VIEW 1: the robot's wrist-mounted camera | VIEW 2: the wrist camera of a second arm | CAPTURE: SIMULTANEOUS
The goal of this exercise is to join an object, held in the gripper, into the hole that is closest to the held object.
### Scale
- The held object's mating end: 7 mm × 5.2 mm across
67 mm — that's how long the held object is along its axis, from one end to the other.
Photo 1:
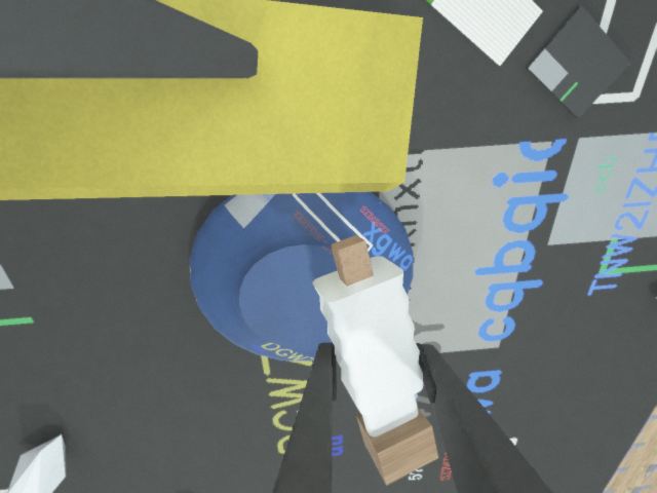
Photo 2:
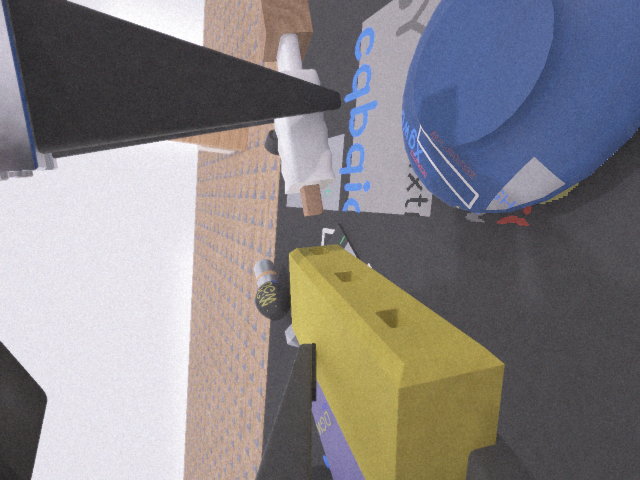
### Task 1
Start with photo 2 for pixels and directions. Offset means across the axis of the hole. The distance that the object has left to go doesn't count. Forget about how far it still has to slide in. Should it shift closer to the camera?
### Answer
No

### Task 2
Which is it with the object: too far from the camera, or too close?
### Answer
Too close to the camera, 0.7 mm.

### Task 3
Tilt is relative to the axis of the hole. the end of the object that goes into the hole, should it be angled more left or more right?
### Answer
left

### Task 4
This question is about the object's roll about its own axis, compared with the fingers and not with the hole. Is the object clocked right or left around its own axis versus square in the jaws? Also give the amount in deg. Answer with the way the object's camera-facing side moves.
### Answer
Left, 19°

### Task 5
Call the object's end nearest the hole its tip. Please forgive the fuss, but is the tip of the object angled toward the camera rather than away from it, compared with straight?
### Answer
Yes

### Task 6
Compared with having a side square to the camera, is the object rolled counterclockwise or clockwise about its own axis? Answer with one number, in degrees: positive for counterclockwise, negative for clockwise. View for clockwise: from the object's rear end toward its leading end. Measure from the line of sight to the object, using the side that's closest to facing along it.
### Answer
13

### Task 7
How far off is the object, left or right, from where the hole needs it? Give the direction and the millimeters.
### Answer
1.7 mm left

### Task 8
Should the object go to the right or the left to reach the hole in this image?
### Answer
The right

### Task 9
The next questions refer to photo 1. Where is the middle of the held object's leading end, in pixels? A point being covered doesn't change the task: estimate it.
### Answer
(347, 242)

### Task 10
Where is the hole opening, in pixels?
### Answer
(349, 185)

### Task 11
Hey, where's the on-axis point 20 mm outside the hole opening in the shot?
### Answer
(344, 269)

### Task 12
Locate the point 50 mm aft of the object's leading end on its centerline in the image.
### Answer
(389, 407)

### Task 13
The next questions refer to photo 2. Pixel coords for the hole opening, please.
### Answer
(319, 251)

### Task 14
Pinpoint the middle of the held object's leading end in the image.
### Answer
(313, 214)

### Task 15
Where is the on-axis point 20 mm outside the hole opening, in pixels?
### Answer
(318, 190)

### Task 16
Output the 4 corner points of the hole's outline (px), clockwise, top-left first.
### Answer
(308, 249), (324, 247), (331, 253), (314, 255)

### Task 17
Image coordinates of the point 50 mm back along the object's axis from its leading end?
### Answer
(288, 61)

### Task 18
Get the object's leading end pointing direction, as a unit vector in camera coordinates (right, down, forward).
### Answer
[0.16, 0.99, -0.01]

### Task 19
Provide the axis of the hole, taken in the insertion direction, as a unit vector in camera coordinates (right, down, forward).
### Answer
[0.03, 0.97, 0.24]

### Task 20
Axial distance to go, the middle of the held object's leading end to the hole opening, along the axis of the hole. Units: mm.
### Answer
12.6 mm

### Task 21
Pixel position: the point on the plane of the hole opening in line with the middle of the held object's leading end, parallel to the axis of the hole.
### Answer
(314, 252)

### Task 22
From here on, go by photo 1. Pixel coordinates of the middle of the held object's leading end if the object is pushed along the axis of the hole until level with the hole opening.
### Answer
(351, 187)

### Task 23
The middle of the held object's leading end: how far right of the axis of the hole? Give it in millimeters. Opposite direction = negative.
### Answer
0.5
